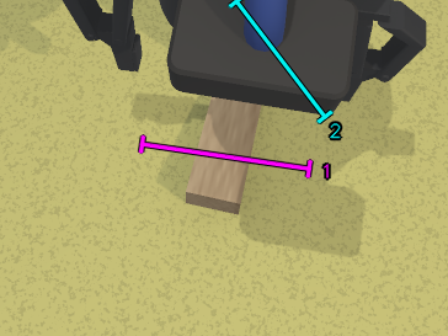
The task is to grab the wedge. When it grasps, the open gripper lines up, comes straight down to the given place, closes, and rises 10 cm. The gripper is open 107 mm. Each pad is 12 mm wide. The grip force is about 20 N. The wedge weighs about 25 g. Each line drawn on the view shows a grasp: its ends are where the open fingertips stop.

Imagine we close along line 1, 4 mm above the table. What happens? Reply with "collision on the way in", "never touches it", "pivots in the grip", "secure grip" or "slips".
secure grip
